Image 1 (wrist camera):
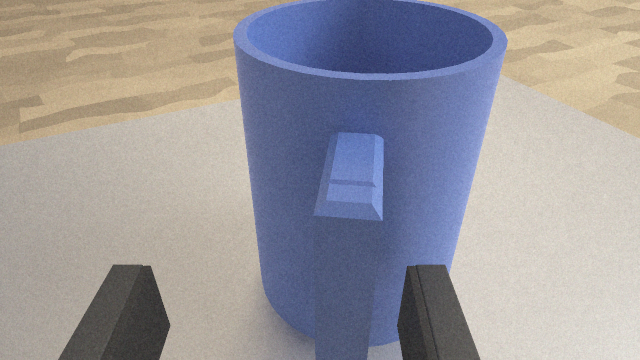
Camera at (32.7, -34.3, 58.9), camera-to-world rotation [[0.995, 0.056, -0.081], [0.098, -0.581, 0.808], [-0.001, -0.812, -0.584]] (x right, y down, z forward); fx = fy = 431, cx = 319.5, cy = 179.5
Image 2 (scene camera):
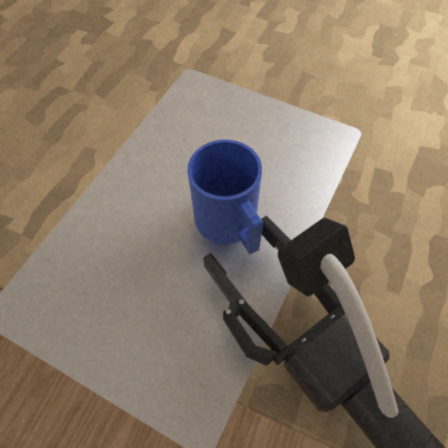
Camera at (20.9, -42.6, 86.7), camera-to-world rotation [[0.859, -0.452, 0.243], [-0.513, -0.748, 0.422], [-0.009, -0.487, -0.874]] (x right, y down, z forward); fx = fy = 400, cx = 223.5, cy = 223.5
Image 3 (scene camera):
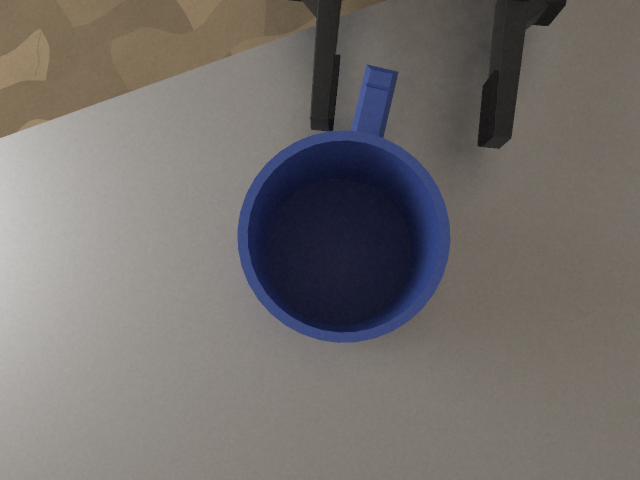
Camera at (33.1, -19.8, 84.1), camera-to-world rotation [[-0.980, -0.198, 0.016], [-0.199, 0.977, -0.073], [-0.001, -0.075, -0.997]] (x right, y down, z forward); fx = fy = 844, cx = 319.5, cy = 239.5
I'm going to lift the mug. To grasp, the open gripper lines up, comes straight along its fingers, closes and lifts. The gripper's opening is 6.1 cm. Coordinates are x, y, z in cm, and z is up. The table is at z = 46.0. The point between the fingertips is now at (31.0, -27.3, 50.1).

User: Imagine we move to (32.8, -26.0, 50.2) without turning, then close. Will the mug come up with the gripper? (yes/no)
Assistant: yes

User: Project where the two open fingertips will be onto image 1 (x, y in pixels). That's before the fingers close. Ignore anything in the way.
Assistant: (243, 260) and (466, 260)

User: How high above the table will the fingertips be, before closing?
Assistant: 4.2 cm

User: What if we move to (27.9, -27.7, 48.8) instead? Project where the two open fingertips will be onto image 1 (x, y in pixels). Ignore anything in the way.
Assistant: (53, 333) and (279, 333)

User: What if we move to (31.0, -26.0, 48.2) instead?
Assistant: (191, 305) and (392, 305)

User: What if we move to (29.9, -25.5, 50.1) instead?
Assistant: (149, 246) and (360, 246)

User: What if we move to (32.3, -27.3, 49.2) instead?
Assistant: (216, 322) and (447, 322)

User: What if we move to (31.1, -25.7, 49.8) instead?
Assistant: (189, 260) and (400, 260)
